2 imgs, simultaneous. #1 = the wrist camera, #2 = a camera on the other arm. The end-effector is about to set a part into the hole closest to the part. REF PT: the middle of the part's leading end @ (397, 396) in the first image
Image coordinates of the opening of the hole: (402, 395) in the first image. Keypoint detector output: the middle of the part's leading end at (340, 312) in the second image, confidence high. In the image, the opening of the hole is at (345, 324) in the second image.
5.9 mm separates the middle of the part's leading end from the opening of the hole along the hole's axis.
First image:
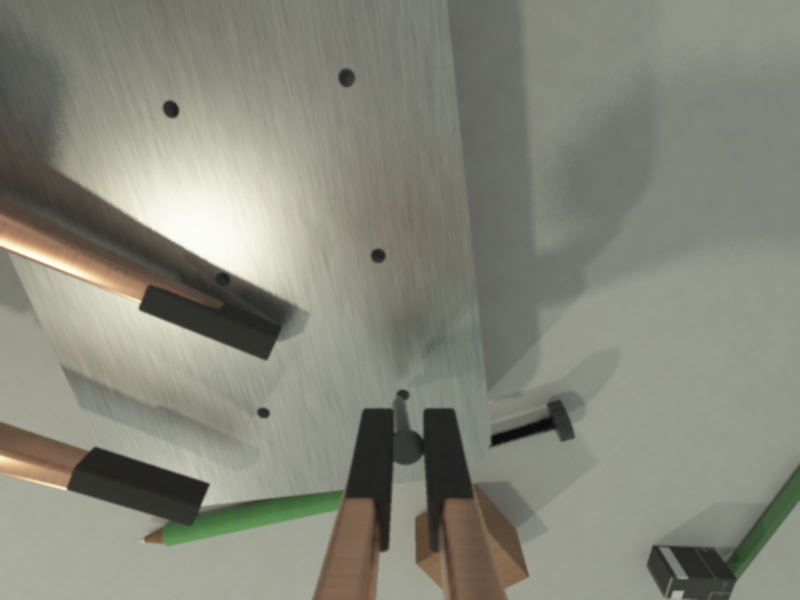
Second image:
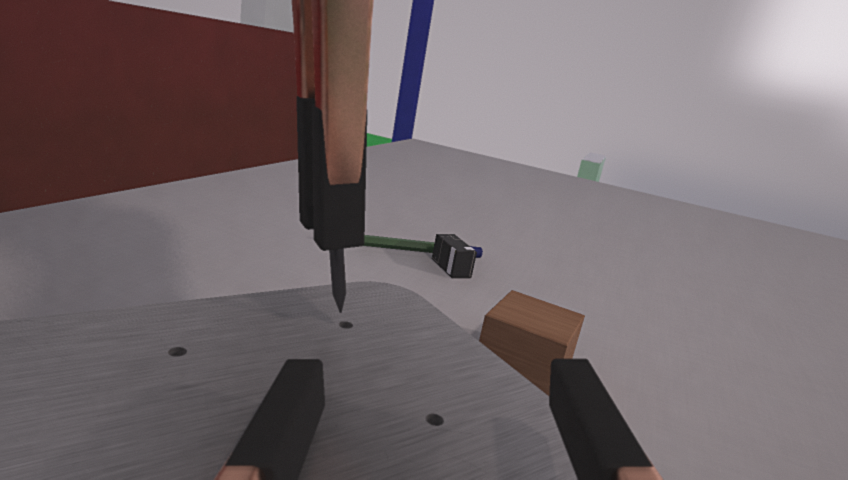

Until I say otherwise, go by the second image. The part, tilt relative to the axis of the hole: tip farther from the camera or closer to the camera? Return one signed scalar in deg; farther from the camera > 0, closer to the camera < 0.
-1

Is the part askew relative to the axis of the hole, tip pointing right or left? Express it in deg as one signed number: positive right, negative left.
+10

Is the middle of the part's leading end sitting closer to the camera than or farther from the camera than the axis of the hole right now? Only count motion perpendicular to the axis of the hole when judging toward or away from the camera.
Closer
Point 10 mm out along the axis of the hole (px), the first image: (402, 410)
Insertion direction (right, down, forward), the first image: [0.02, -0.35, 0.94]
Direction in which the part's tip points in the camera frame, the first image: [-0.06, -0.20, 0.98]
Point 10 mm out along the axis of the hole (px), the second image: (349, 298)
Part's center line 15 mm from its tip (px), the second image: (337, 270)
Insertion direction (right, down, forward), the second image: [-0.17, 0.93, 0.32]
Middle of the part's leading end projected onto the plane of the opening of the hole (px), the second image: (338, 328)
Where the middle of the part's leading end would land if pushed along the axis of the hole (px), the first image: (398, 387)

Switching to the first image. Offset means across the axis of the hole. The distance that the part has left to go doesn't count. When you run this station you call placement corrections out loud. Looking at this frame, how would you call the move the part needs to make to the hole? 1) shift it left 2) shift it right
2

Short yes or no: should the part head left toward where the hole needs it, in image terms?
No
